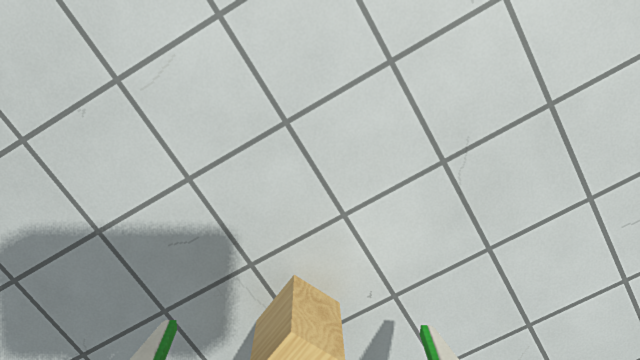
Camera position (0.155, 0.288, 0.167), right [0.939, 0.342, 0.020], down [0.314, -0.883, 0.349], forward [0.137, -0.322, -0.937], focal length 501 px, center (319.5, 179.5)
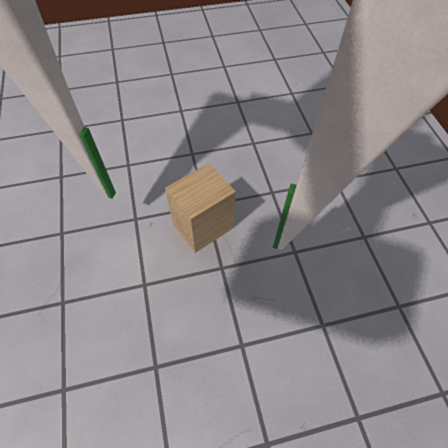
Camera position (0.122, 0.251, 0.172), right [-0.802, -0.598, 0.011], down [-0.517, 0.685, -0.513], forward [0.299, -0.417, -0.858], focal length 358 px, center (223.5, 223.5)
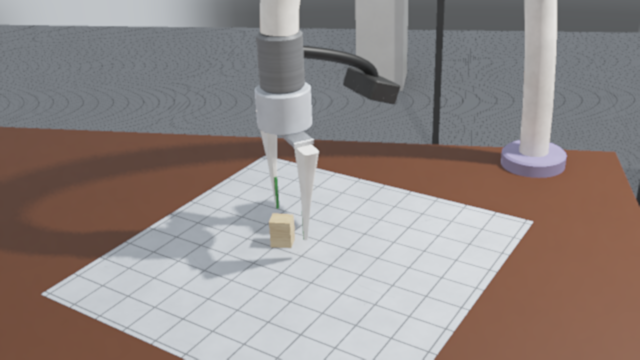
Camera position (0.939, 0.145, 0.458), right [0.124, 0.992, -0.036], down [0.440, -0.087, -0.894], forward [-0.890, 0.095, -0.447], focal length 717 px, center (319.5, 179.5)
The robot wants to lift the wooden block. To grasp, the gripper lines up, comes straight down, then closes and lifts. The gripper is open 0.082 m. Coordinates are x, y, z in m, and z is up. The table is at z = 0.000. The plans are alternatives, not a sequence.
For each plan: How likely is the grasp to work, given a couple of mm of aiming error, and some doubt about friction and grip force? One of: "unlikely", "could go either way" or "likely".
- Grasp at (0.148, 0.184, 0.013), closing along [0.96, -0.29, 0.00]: unlikely
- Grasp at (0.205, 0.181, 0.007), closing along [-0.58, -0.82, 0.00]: unlikely
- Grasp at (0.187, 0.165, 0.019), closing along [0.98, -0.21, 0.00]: could go either way
